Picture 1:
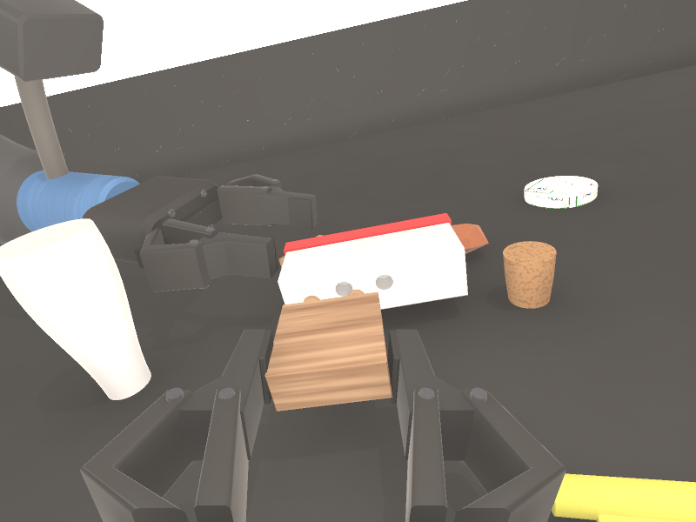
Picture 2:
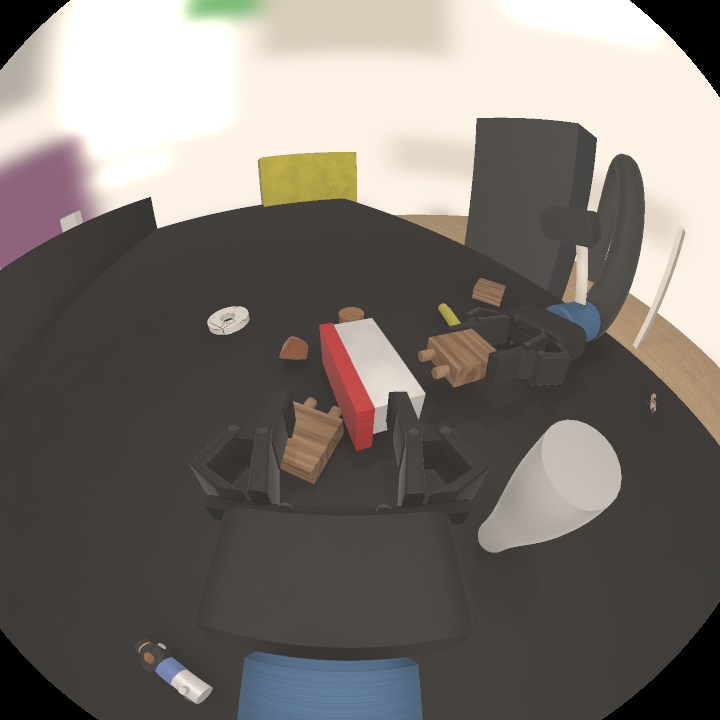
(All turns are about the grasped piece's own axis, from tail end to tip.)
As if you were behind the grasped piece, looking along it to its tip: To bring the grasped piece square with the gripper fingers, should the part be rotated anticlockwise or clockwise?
clockwise

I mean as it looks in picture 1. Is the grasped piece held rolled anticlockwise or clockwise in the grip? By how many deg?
anticlockwise, 9 degrees

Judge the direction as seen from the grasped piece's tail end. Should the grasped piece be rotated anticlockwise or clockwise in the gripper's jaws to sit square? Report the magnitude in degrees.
clockwise, 9 degrees

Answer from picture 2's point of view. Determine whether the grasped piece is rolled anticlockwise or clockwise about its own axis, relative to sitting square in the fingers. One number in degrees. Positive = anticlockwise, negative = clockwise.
-9

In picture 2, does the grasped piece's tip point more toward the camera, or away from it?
toward
